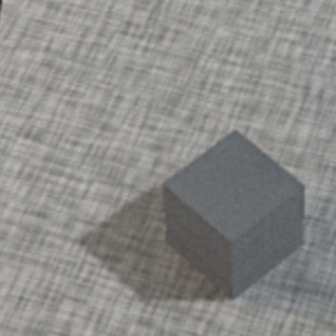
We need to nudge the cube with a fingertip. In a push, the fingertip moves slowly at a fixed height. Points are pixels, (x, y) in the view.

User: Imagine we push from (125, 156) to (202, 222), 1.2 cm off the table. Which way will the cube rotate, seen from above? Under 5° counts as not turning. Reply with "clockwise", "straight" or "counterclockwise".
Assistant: counterclockwise
